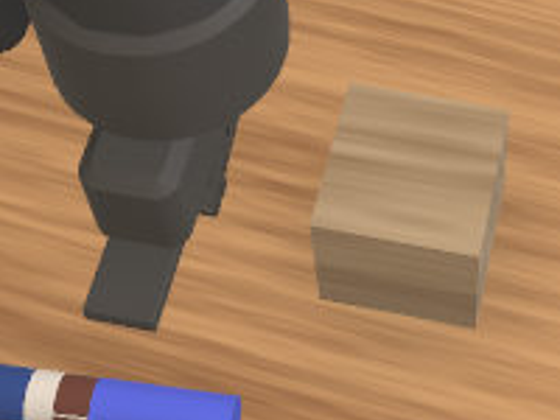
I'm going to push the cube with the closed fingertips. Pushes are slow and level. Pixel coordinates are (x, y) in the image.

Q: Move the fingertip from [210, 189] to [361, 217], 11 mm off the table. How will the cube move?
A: It slides along with almost no turn.
